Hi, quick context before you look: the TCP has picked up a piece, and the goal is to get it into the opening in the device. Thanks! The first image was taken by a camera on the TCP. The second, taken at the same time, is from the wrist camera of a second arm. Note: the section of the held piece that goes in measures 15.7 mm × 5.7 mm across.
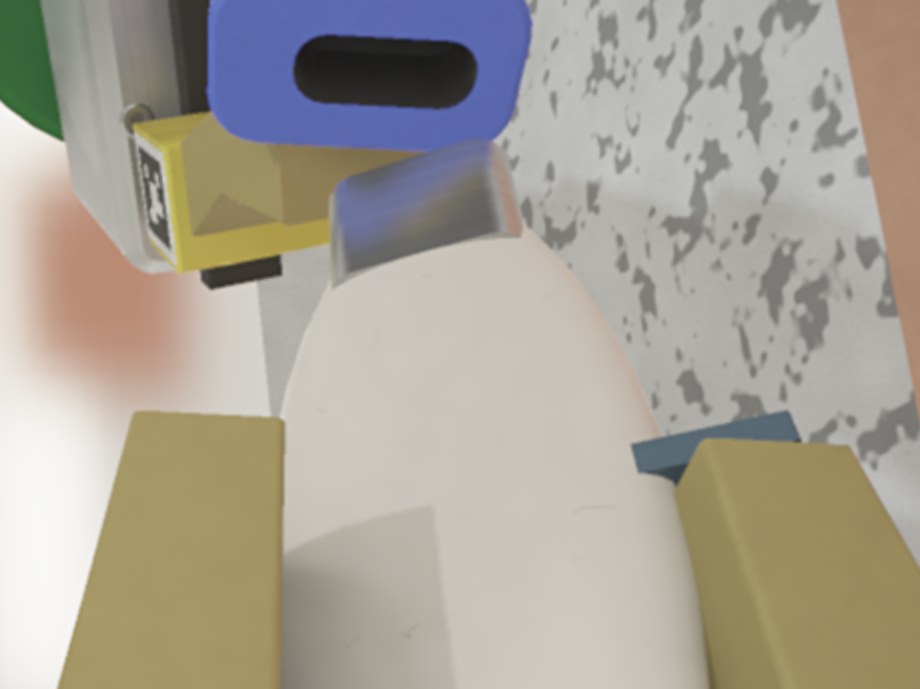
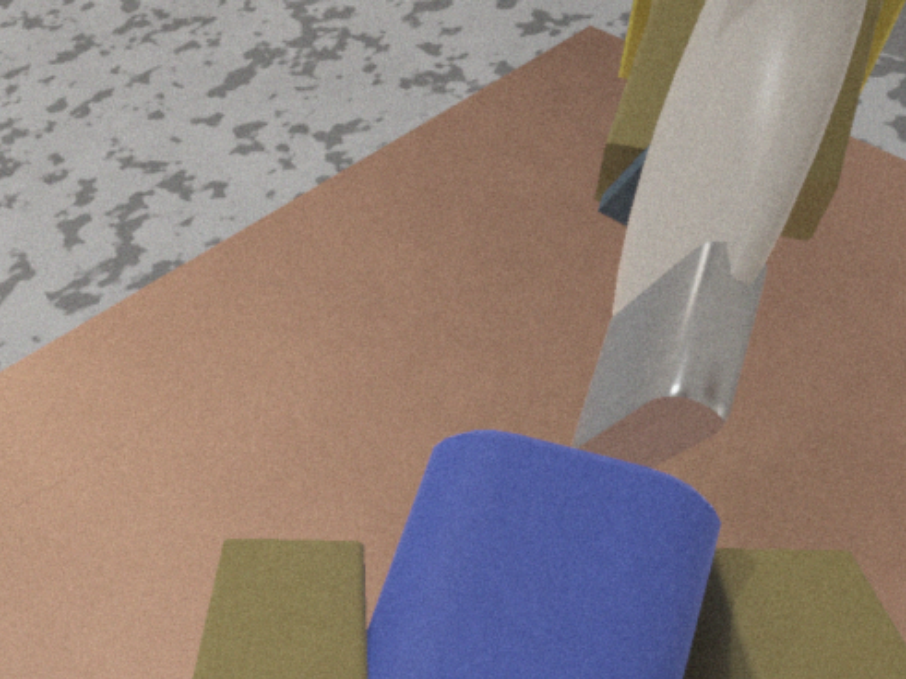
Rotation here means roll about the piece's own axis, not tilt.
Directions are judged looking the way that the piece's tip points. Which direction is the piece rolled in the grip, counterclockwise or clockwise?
Counterclockwise
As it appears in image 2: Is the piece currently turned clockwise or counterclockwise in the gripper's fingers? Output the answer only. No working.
Clockwise
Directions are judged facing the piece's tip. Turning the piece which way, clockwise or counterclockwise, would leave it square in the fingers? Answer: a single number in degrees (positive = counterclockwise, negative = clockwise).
24
